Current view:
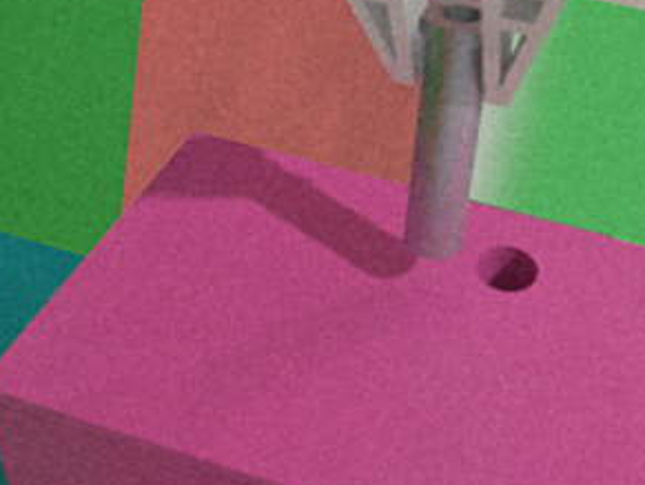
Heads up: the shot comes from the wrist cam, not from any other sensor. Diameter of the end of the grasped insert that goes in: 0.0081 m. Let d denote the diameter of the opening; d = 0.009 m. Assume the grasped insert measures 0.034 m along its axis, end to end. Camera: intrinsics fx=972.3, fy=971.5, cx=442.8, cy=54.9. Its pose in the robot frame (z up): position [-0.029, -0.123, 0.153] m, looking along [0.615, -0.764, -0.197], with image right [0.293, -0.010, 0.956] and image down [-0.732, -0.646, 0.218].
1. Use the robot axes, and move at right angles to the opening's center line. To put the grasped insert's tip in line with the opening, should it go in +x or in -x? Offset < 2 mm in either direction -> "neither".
+x
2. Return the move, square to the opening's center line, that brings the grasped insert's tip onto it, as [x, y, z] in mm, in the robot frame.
[5.5, -1.6, 9.8]
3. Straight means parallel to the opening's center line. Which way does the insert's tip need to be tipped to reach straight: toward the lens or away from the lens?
Away from the lens, by 8°.
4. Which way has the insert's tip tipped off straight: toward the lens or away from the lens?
Toward the lens, by 8°.
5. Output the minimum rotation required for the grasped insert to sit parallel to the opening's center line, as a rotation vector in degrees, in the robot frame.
[0, 0, 8]
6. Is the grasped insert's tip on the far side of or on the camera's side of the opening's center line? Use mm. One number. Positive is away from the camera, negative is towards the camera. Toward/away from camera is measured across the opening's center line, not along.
-3.9
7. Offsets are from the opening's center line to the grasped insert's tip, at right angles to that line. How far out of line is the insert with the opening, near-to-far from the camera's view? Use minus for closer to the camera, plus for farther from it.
-3.9 mm
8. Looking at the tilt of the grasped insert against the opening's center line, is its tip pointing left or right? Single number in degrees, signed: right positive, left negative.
-1
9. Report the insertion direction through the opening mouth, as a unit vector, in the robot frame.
[-0.29, -0.96, 0.00]
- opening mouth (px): (506, 268)
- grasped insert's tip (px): (432, 241)
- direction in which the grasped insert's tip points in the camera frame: [-0.11, 0.89, 0.43]
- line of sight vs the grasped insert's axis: 53°
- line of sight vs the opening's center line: 44°
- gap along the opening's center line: 7.2 mm
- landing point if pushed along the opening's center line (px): (429, 278)
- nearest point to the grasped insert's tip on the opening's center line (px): (512, 231)
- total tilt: 8°
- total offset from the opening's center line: 11.4 mm
